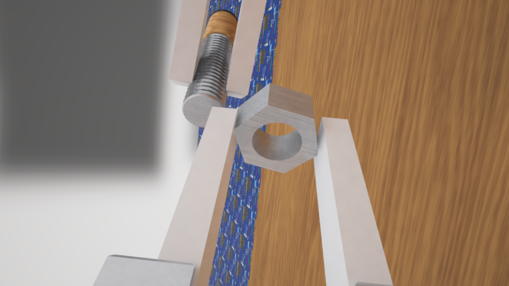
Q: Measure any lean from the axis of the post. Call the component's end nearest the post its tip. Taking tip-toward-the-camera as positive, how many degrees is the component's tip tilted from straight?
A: -2 degrees
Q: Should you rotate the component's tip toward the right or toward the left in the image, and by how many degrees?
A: Toward the left, 5°
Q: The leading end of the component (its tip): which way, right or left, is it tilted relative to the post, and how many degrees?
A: Right, 5°
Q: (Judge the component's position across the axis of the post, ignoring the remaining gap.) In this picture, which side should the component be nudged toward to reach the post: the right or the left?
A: It should be nudged toward the left.
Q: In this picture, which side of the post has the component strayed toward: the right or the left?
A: It has strayed toward the right.
